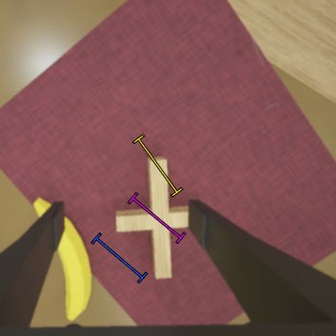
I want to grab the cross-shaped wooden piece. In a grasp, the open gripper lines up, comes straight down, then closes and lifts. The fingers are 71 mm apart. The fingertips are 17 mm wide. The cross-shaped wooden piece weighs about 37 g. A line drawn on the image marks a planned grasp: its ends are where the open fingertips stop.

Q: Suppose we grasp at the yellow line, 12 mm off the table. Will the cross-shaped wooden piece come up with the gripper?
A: No
